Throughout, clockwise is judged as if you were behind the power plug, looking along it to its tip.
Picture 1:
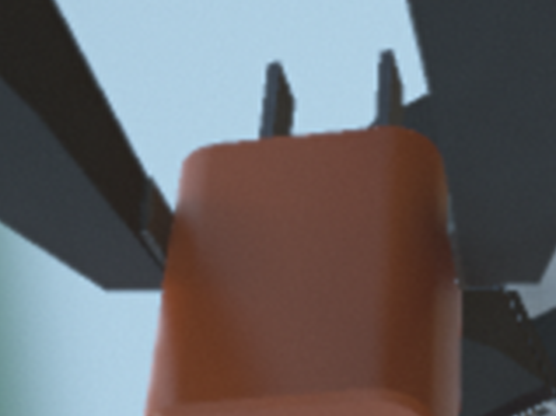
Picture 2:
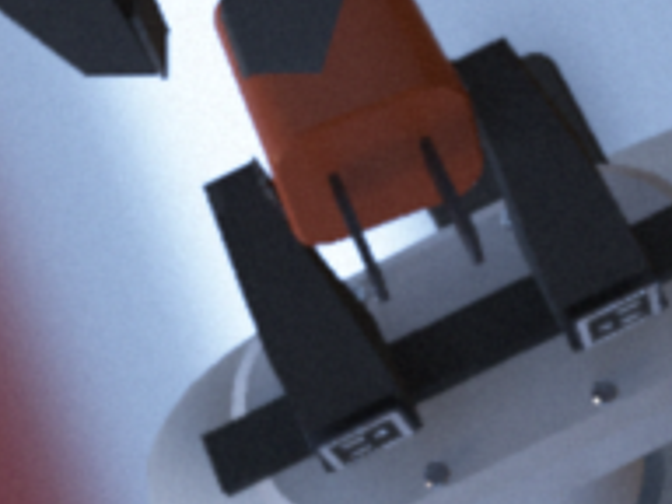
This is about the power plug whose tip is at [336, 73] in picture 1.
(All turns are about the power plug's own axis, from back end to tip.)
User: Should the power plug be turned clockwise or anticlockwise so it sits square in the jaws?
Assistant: clockwise
